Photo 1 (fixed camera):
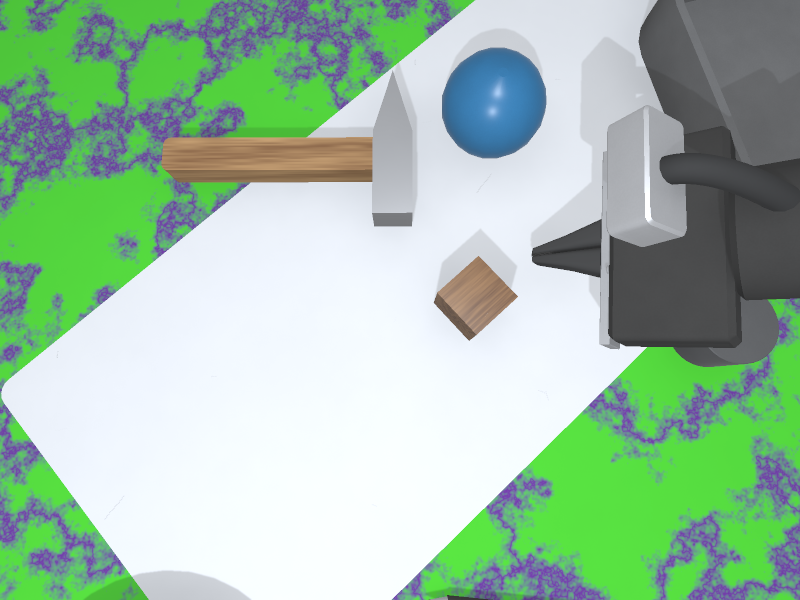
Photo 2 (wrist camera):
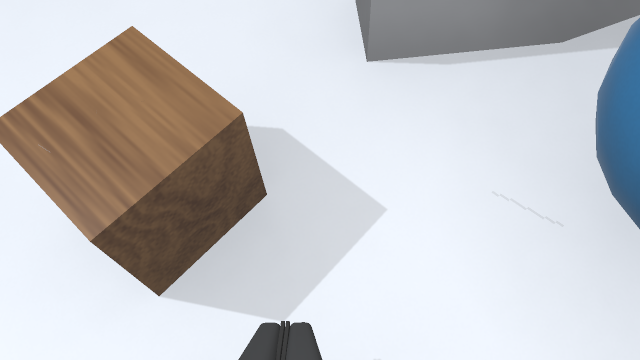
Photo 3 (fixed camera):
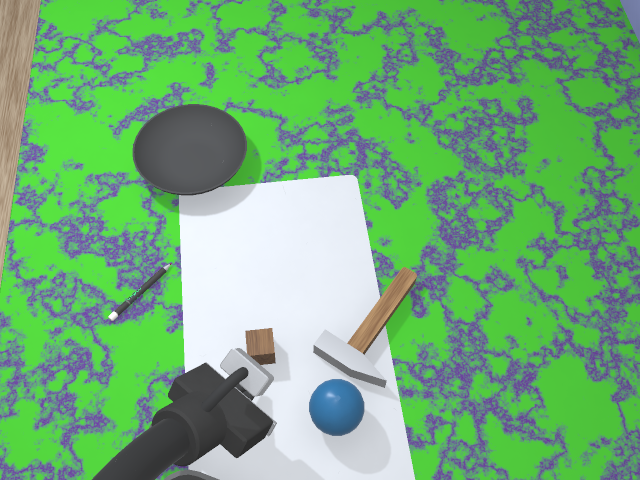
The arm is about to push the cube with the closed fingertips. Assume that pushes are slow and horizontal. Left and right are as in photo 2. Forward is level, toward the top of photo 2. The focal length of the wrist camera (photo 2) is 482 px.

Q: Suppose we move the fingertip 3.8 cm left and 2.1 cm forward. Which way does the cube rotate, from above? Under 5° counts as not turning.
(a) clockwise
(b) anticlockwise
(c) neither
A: a

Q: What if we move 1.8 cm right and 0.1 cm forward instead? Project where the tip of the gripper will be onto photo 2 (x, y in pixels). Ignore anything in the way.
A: (379, 335)
